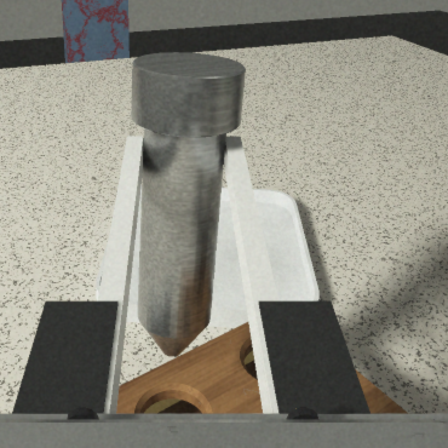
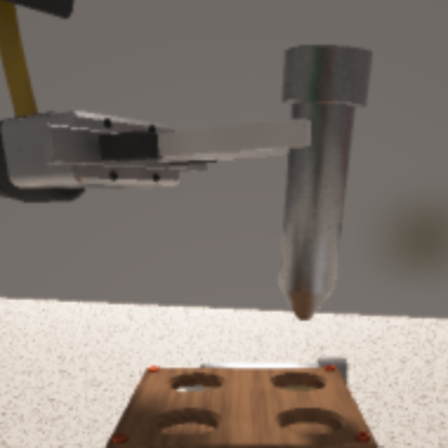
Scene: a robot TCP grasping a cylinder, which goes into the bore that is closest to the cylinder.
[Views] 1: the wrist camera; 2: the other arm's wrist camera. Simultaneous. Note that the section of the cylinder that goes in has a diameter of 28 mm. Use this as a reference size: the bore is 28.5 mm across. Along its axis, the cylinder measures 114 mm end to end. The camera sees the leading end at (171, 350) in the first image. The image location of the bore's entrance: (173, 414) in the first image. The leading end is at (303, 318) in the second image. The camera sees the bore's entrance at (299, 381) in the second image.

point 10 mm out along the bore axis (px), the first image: (173, 396)
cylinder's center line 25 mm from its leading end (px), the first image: (175, 295)
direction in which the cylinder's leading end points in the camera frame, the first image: [-0.05, 0.95, 0.31]
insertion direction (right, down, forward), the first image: [-0.01, 0.92, 0.39]
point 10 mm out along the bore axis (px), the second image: (299, 363)
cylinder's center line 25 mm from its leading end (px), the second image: (308, 269)
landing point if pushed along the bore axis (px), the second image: (301, 381)
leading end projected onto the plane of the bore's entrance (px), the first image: (171, 413)
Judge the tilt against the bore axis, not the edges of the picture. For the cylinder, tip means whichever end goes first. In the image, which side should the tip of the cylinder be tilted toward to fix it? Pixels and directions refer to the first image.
Right
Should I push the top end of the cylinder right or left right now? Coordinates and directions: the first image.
Left
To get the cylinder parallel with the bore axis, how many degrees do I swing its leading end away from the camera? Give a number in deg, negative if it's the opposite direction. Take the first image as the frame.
5
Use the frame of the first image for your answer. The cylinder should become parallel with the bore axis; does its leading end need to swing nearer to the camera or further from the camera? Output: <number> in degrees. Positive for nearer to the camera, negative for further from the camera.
-5
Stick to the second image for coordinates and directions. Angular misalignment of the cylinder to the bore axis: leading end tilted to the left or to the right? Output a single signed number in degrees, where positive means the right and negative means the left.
-3
